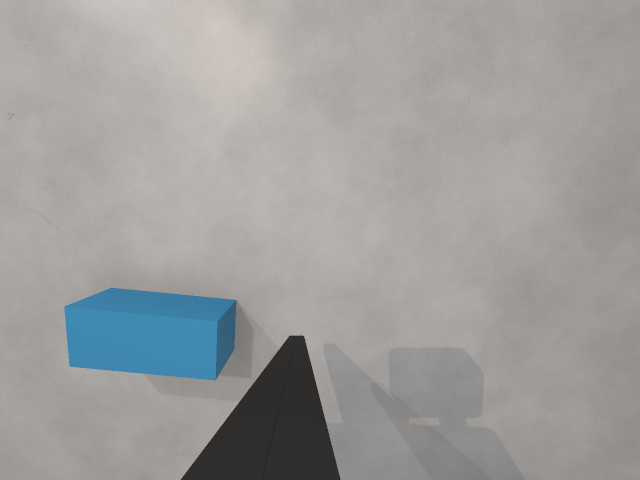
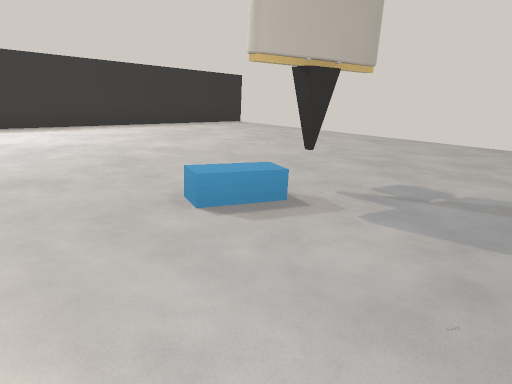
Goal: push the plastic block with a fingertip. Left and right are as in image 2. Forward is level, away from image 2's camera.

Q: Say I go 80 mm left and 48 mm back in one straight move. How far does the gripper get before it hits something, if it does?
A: All the way
